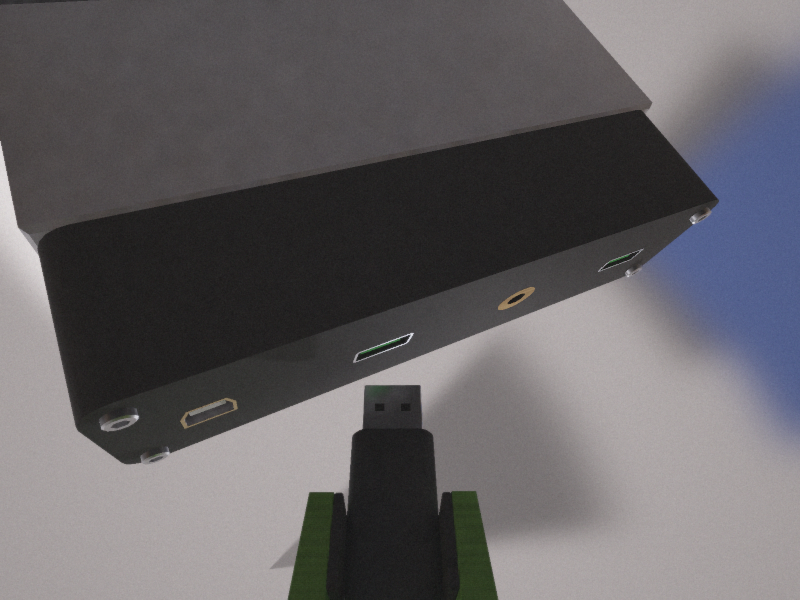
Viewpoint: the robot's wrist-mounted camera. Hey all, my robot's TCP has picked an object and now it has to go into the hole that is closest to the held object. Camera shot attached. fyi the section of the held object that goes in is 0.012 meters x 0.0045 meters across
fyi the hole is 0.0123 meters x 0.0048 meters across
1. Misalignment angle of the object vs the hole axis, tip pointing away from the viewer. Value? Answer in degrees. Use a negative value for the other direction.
+27
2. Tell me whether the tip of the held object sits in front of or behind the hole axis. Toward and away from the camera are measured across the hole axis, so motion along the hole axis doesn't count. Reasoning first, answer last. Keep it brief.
Tip at (392, 390), hole at (383, 347)
Gap along the axis ≈ 7.8 mm
Pushed straight in, it lands at (377, 358)
Its miss has a component of 7.6 px away from the viewer
Scale that way ≈ 1.24 px/mm
Offset = 7.6 / 1.24 = 6.1 mm
Answer: Behind
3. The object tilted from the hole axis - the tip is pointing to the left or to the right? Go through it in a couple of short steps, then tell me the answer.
Tip at (392, 390)
30 mm back along its center line: (392, 536)
If it were straight, that would be at (458, 529)
The difference has a component of 57.6 px to the left
At about 5.53 px/mm, that's 57.6 / 5.53 = 10.4 mm
Its rear end leans asin(10.4 / 30) = 20° that way, so its tip points to the right
Answer: Right
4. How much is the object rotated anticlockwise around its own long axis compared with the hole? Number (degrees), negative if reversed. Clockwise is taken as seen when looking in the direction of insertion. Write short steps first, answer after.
Across its tip, its midline runs from (364, 390) to (420, 390)
Matched to the hole, that would run from (364, 388) to (420, 392)
So it's rolled about 9° anticlockwise
Answer: +9
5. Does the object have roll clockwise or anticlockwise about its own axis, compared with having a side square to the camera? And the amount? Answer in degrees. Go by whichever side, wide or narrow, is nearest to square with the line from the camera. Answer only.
0°
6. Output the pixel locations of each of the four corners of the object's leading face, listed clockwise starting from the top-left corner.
(364, 384), (420, 384), (420, 396), (365, 396)
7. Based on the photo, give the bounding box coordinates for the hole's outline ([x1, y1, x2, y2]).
[355, 333, 411, 361]
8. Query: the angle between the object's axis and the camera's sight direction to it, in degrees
55°
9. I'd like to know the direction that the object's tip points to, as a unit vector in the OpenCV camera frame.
[-0.01, -0.69, 0.72]
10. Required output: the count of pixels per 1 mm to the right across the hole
4.8
